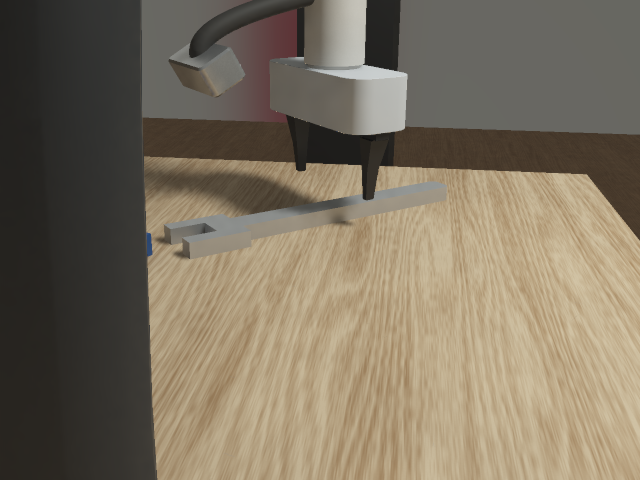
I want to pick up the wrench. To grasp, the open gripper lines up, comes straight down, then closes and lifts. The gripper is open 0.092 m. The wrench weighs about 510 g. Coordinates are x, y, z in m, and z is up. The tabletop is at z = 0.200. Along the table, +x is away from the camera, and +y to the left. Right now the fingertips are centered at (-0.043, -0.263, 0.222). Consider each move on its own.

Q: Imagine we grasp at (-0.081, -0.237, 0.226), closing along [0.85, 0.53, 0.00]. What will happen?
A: The fingers miss it, and close on air.

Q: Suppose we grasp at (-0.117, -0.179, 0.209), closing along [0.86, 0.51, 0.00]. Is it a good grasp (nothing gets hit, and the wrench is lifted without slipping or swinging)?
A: No.

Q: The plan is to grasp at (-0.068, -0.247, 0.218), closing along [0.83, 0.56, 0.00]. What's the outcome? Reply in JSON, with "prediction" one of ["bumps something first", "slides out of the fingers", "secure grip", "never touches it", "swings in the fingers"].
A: {"prediction": "never touches it"}

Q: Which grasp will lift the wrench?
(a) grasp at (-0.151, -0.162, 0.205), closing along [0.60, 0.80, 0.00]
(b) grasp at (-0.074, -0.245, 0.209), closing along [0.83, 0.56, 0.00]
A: (b)

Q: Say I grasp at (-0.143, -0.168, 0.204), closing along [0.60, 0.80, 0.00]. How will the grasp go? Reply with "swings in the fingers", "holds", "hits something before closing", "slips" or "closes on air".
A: swings in the fingers

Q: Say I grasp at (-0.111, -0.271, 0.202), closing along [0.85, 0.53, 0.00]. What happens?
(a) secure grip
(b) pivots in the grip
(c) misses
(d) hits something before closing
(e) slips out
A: d

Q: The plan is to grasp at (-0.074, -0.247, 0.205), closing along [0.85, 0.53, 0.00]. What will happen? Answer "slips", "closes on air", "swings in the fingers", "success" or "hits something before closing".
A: success

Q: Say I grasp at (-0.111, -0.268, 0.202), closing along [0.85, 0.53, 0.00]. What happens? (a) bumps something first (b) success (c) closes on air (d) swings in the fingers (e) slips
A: a

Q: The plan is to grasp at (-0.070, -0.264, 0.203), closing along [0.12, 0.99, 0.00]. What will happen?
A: It swings in the fingers, since they grip too far from its center of mass.
